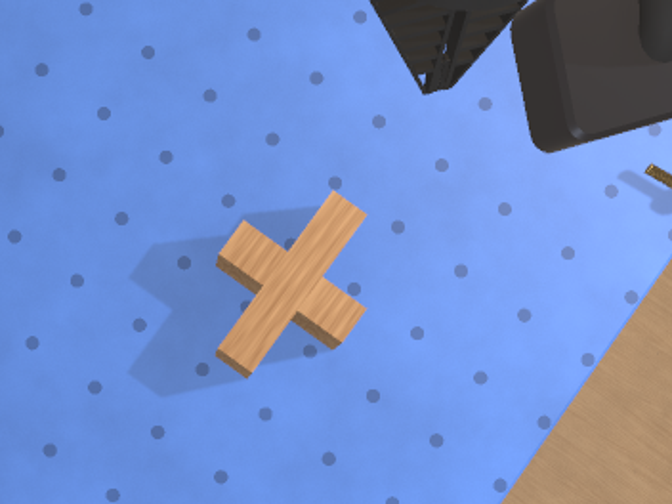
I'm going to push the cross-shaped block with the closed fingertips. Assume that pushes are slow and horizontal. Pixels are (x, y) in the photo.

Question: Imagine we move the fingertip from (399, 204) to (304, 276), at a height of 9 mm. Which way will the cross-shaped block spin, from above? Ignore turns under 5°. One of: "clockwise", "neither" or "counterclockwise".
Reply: counterclockwise
